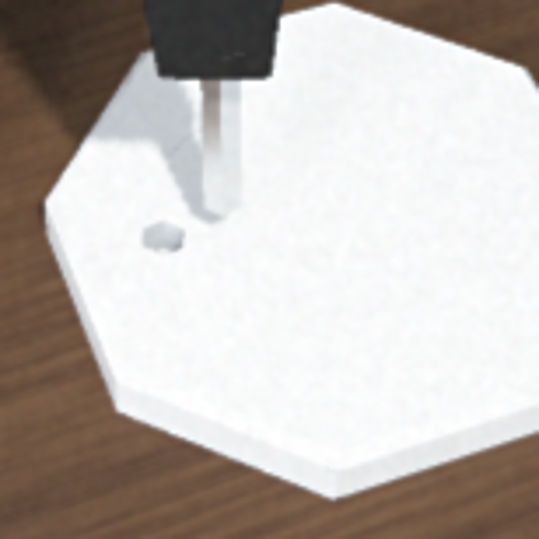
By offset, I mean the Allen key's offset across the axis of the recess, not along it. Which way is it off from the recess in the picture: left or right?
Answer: Right
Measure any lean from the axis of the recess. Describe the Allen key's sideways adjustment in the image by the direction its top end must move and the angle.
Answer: Right, 3°
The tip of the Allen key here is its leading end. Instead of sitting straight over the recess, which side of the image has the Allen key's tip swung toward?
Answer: Right
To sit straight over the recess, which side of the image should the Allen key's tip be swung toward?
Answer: Left
